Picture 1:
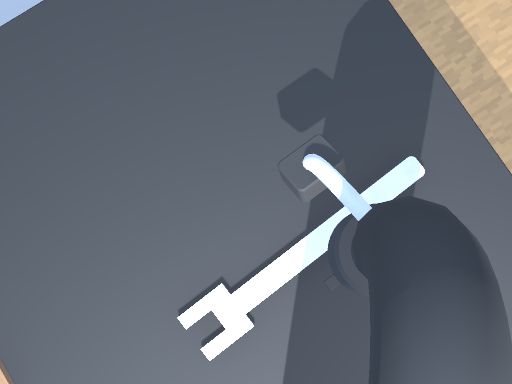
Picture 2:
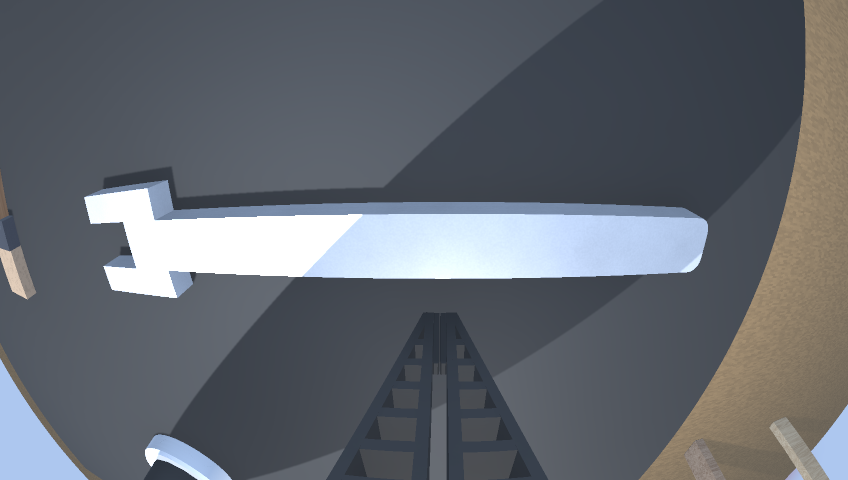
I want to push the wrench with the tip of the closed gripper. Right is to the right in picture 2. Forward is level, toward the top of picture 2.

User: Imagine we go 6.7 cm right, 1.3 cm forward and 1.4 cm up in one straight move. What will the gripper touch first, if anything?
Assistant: Nothing
